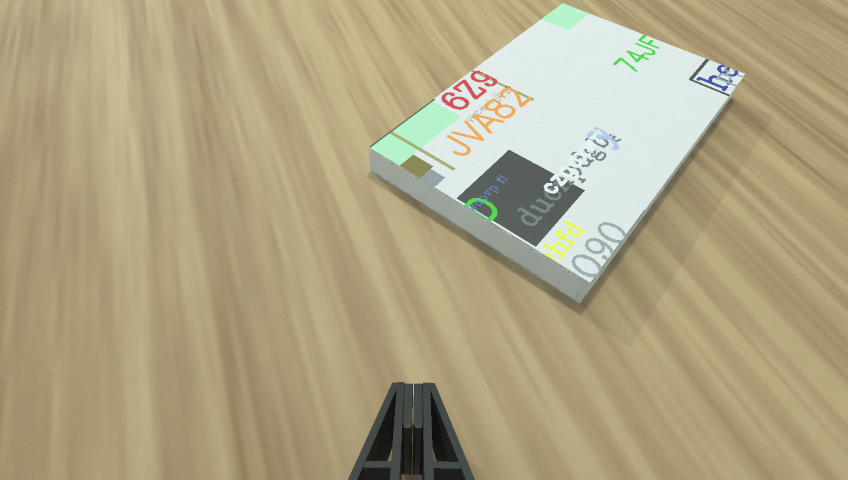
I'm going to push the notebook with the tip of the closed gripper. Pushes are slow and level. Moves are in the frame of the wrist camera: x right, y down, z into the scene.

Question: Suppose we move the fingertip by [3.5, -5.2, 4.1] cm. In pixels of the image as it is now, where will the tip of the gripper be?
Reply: [521, 208]

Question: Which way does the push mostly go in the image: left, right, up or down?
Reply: up

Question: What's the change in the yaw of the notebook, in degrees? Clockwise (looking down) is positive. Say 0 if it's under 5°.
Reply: 0
